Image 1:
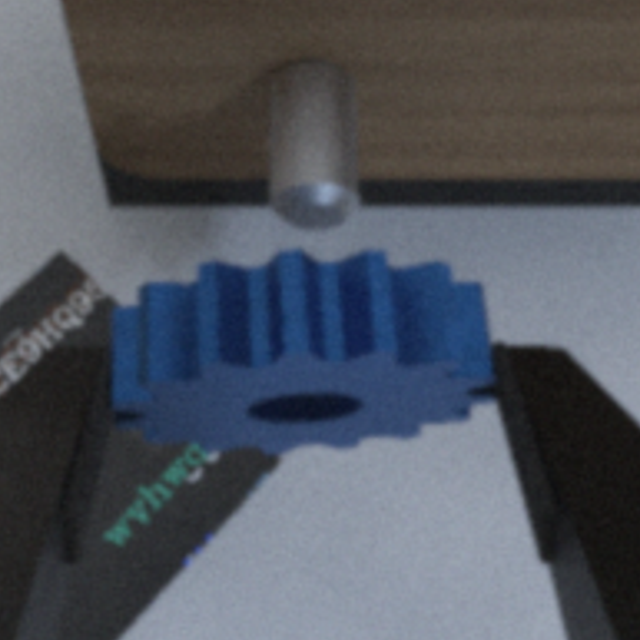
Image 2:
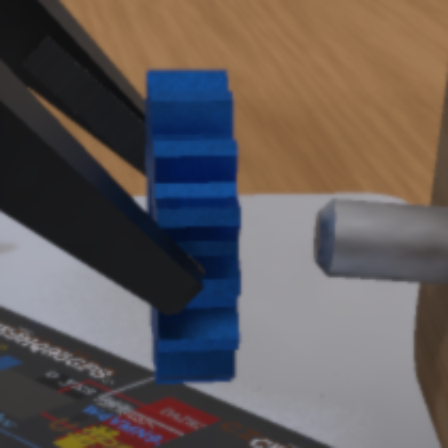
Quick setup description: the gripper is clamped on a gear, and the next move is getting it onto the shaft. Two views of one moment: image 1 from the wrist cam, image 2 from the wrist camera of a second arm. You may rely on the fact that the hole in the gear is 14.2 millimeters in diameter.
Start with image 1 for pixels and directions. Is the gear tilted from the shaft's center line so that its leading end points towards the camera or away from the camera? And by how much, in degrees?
towards, 4°
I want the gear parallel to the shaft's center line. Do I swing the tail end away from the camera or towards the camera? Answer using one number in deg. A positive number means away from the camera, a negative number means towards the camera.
-4
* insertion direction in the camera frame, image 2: [0.99, 0.06, 0.10]
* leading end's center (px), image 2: (227, 226)
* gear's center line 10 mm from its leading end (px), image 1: (304, 397)
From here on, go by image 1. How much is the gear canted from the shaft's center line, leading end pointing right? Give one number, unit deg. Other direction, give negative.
-3
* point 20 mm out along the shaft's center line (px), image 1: (317, 368)
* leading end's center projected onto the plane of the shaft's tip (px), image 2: (315, 233)
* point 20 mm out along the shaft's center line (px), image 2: (182, 227)
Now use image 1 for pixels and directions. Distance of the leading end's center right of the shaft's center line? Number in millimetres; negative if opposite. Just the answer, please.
-2.2
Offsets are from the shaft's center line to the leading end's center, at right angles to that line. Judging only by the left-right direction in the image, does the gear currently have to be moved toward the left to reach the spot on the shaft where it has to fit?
No
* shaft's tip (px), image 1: (315, 217)
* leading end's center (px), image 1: (299, 316)
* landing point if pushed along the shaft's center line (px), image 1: (298, 218)
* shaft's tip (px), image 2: (316, 236)
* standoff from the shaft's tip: 13.3 mm
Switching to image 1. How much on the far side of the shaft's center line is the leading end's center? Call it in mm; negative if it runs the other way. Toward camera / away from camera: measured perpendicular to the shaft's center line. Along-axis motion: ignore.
0.1
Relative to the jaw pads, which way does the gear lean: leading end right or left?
left
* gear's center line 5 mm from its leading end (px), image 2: (193, 227)
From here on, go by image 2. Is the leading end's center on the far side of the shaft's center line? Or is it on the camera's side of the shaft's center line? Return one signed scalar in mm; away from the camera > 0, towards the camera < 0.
2.1
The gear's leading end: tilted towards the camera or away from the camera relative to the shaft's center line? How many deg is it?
away, 2°
